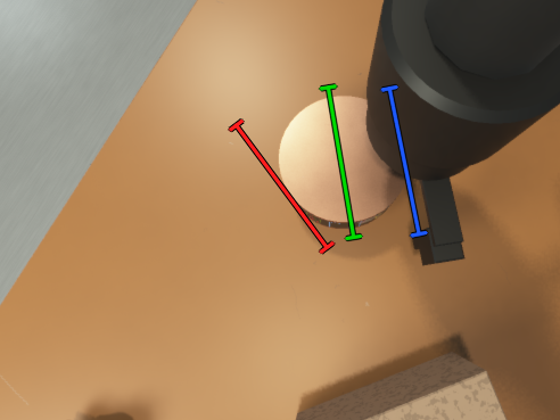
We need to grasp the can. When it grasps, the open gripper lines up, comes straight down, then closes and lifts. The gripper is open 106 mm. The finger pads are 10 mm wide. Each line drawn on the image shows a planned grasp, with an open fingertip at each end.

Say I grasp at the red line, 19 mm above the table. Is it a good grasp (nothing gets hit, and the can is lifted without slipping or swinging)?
No.
